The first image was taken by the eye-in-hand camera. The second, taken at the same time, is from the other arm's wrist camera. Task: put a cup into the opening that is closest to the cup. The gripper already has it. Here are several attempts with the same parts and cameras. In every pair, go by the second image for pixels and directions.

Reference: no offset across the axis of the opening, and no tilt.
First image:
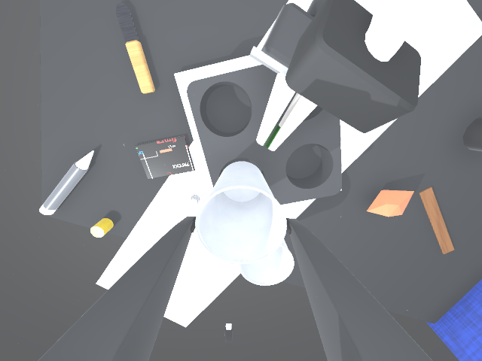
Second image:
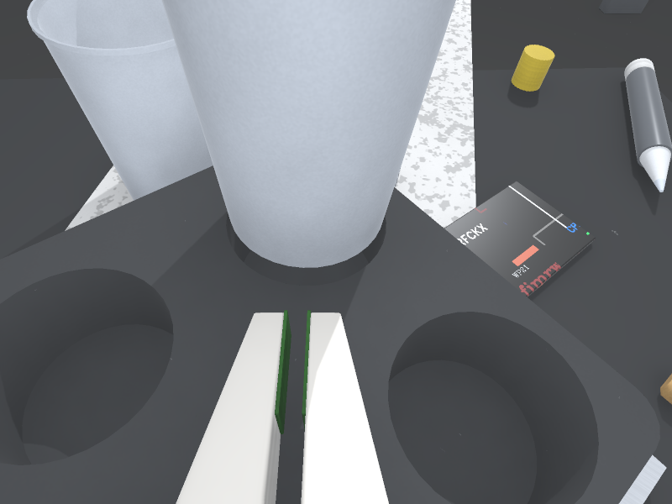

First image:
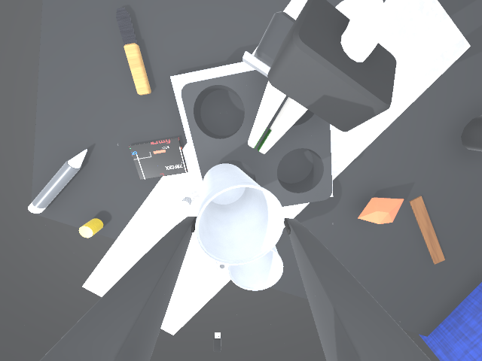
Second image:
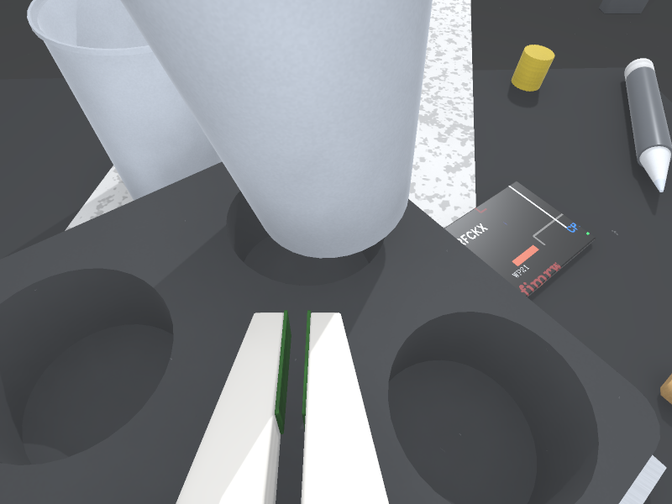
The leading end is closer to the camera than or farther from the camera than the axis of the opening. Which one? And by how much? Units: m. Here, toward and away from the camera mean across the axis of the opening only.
0.0044 m farther
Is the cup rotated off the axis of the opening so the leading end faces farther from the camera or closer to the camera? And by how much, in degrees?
6° farther

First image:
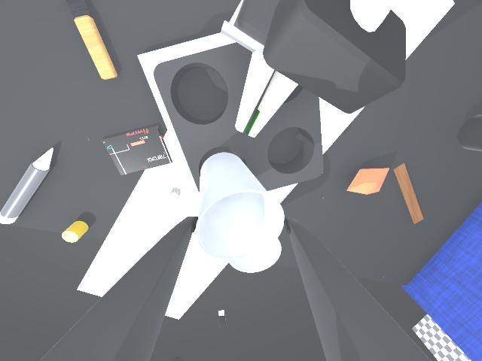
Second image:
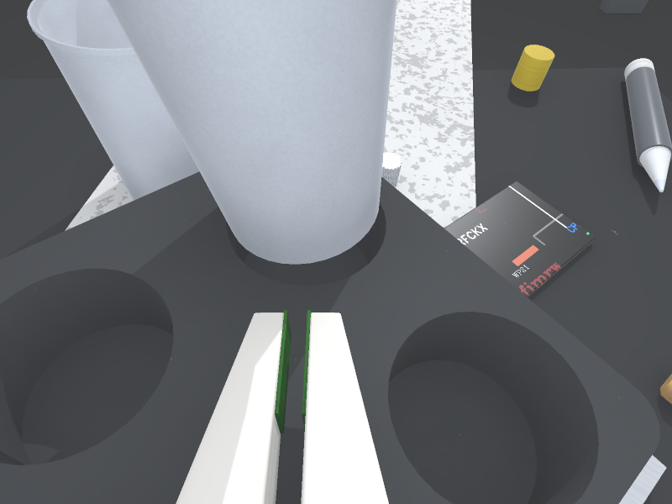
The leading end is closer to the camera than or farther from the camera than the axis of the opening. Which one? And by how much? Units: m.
0.0026 m farther
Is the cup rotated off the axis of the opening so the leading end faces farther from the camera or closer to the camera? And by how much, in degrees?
1° closer

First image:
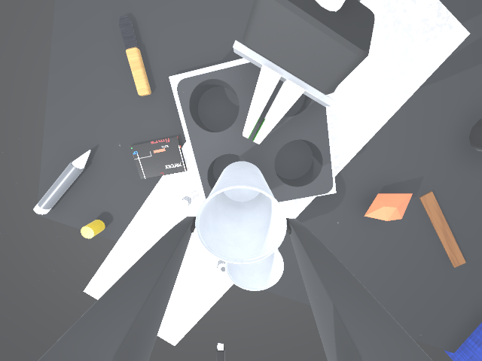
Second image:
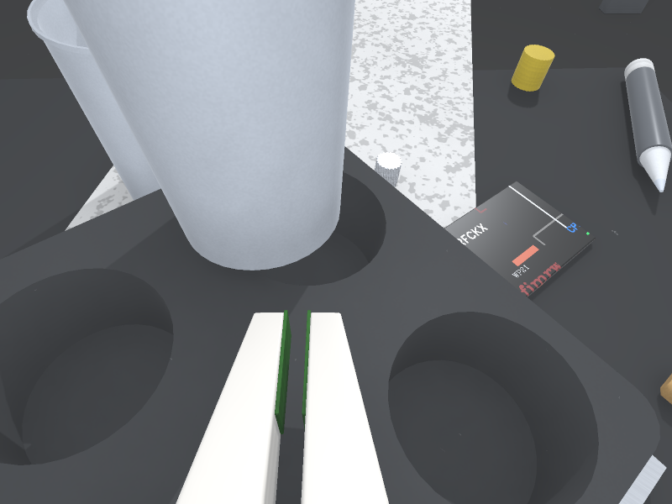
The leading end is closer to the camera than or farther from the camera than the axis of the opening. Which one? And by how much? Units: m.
0.0004 m closer
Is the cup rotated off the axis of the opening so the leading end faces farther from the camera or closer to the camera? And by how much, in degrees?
5° closer

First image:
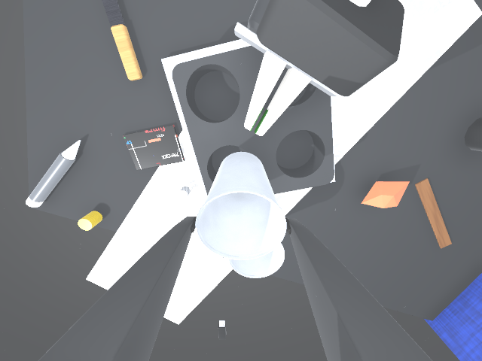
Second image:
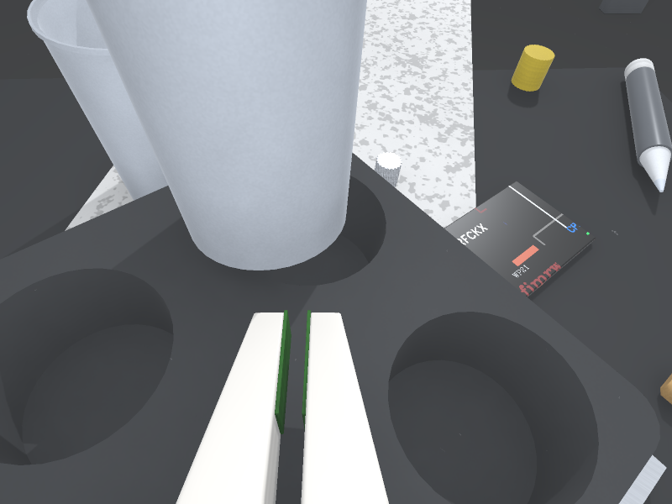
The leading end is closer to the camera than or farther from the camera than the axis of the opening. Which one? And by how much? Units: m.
0.0020 m closer
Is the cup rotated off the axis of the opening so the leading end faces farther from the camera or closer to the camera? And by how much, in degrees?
8° closer
